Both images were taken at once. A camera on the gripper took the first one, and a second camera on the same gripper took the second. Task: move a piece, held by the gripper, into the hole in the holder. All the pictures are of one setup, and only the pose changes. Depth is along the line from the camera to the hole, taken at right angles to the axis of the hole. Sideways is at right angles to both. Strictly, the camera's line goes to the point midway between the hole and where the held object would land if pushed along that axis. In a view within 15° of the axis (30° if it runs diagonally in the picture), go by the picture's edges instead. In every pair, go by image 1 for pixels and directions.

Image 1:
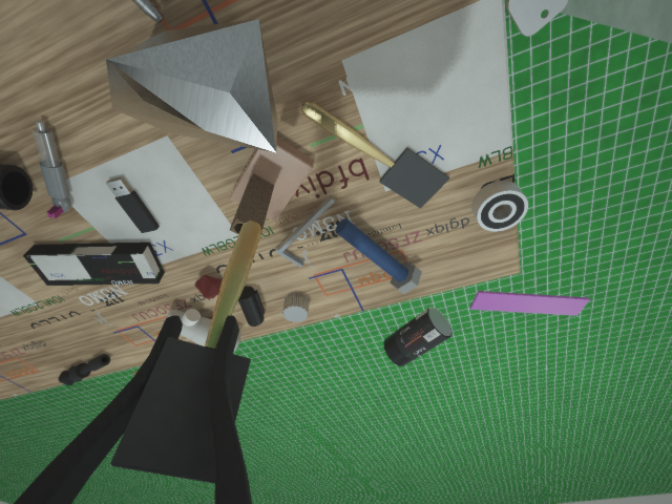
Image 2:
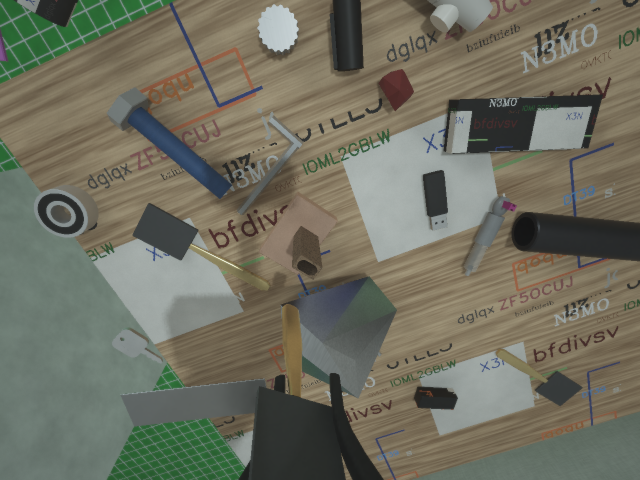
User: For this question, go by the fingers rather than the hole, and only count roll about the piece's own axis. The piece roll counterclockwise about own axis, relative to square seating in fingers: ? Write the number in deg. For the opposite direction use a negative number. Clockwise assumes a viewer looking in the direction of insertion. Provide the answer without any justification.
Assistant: -24.8
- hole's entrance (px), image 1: [245, 231]
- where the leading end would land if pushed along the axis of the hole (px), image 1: [259, 206]
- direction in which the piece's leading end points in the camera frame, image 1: [0.06, -0.71, 0.70]

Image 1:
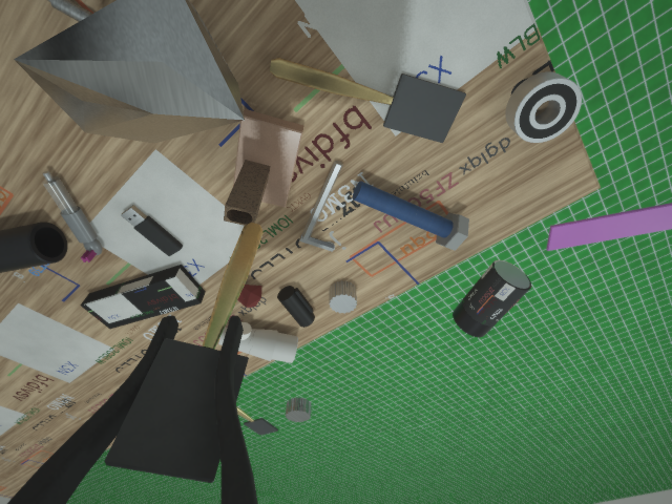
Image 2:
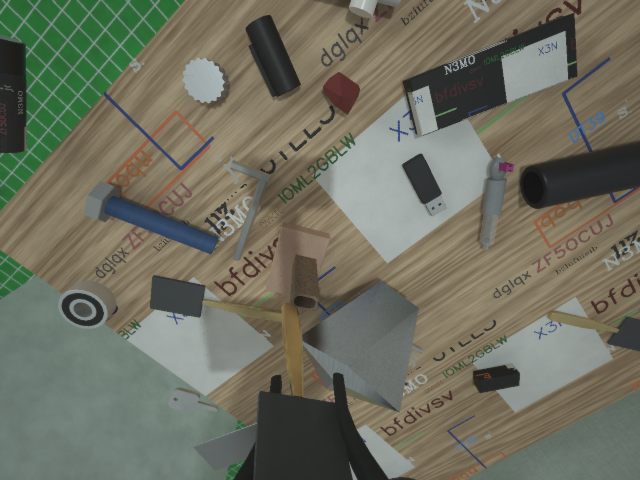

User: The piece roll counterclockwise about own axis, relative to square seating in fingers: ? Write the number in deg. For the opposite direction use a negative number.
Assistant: -18.2
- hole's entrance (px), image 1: [239, 216]
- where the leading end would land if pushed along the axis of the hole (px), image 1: [256, 219]
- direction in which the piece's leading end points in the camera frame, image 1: [0.08, -0.70, 0.71]

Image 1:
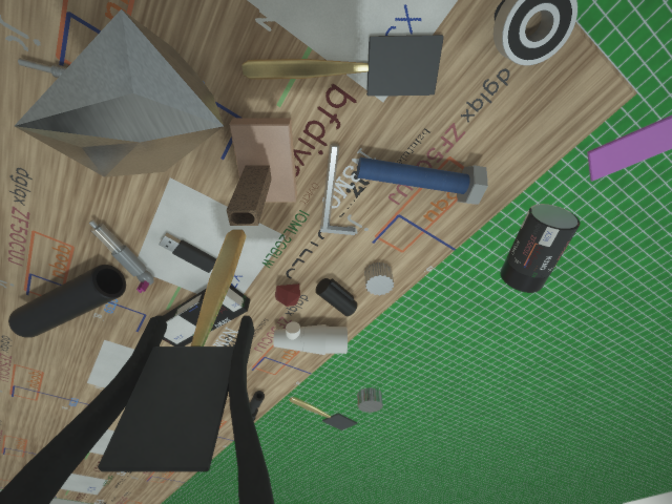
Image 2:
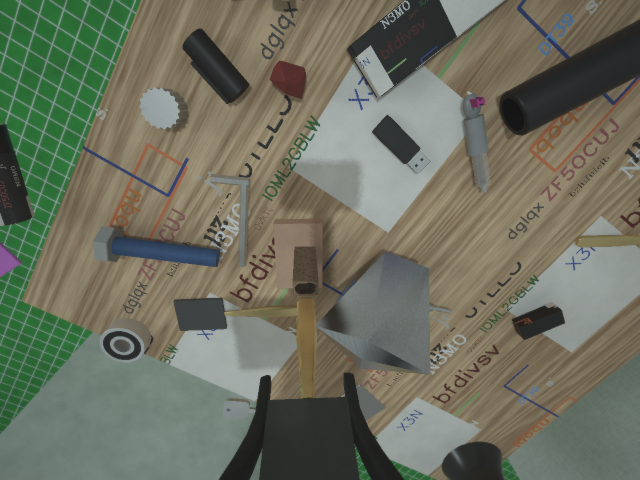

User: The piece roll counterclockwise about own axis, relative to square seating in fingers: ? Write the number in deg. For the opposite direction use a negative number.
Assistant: 0.0
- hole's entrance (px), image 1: [242, 218]
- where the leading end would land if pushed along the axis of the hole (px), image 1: [242, 218]
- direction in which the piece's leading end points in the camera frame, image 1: [0.00, -0.65, 0.76]

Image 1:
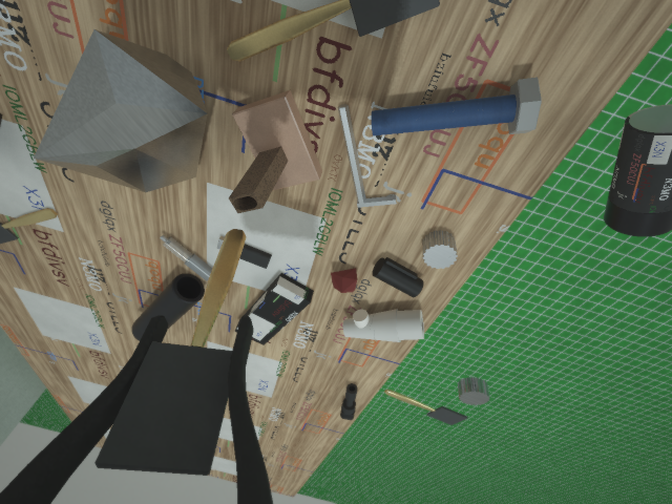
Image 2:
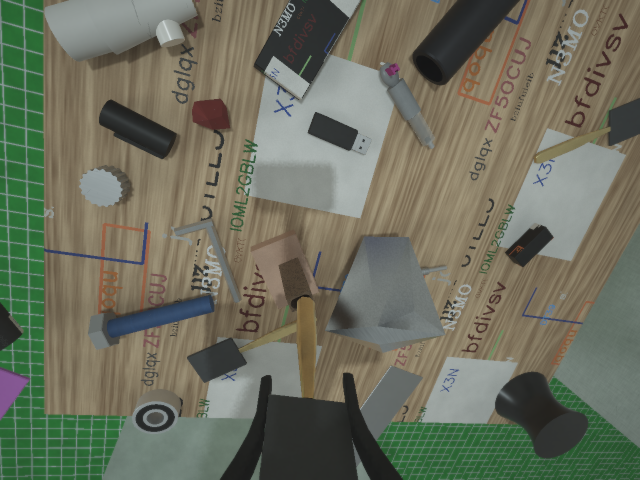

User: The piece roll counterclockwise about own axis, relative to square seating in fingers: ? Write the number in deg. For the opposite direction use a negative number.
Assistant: -11.6
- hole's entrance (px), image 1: [245, 203]
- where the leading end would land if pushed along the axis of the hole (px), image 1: [246, 217]
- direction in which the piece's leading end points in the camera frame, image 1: [0.00, -0.65, 0.76]
